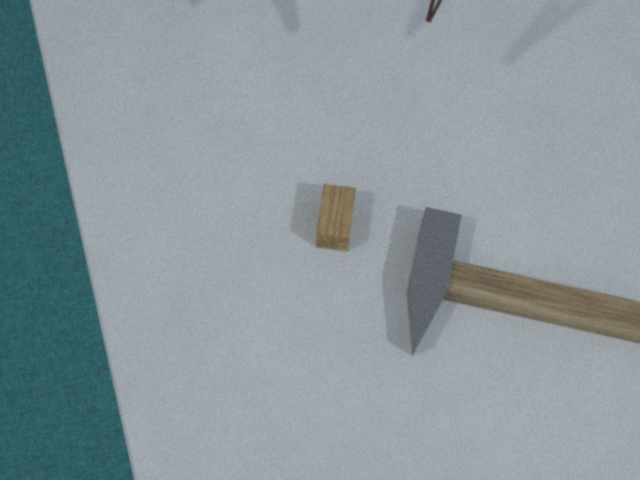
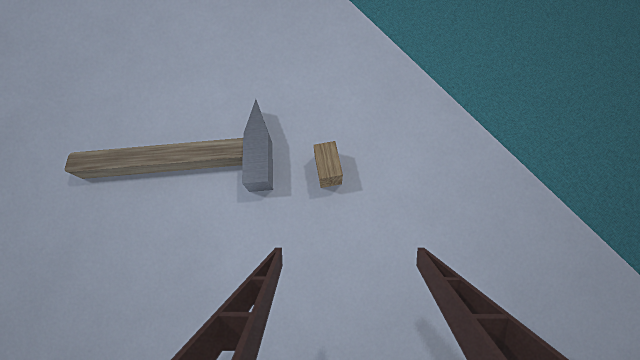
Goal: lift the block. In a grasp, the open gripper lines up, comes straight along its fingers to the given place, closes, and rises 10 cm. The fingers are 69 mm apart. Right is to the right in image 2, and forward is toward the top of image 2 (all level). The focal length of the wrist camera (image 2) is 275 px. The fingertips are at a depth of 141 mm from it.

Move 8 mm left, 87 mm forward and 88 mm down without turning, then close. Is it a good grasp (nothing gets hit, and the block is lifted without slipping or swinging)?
No

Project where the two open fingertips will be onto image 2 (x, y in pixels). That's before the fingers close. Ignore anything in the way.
(293, 170) and (367, 169)
